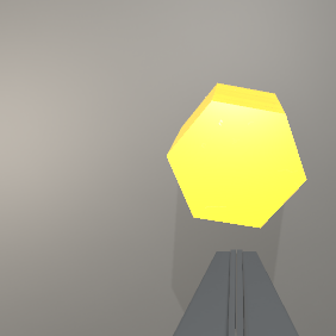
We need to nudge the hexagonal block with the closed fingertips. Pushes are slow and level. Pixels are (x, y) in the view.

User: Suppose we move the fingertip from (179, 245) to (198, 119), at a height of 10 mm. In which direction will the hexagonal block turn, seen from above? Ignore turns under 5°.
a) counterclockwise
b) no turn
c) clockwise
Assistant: c
